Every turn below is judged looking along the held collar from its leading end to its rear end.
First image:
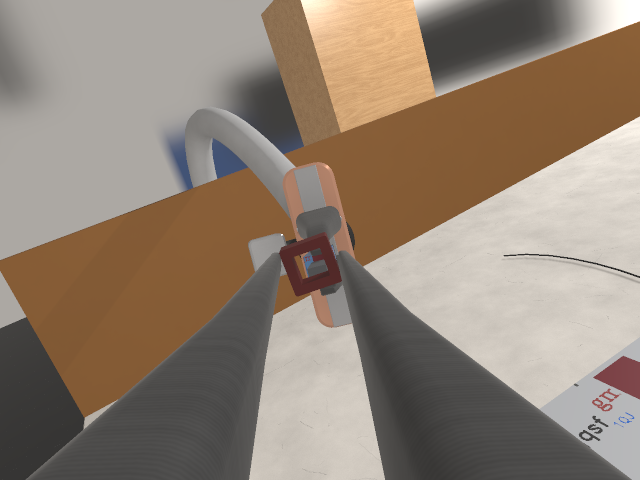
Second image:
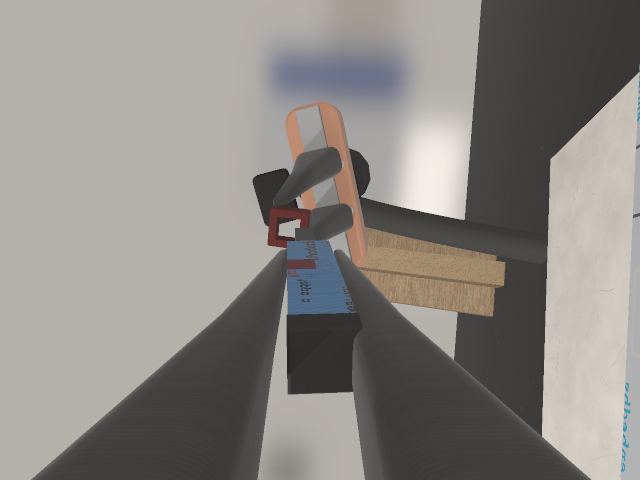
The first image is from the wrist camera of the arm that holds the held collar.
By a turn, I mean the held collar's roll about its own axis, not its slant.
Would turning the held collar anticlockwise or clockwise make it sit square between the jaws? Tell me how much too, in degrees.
Anticlockwise, 19 deg
